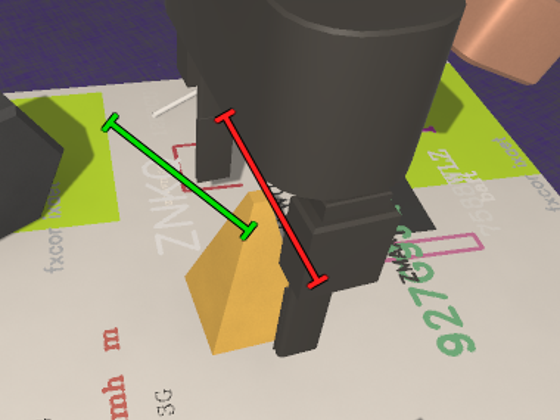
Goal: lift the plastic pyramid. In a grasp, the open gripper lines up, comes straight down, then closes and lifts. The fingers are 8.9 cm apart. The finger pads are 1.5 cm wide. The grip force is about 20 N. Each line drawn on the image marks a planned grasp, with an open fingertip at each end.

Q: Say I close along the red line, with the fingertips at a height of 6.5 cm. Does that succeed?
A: No.
